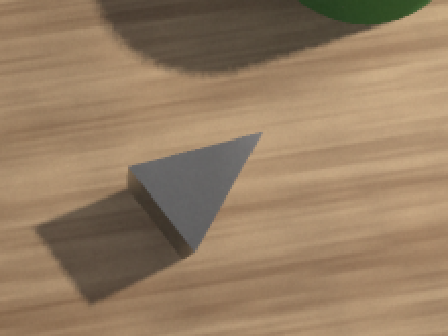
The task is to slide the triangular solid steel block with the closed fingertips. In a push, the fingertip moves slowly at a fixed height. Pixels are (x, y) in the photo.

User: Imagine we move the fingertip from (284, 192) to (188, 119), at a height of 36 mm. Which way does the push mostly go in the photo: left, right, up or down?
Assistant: left

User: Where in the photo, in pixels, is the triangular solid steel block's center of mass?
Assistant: (189, 193)

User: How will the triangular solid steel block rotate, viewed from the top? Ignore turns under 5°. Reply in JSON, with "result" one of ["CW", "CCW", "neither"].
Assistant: {"result": "CCW"}
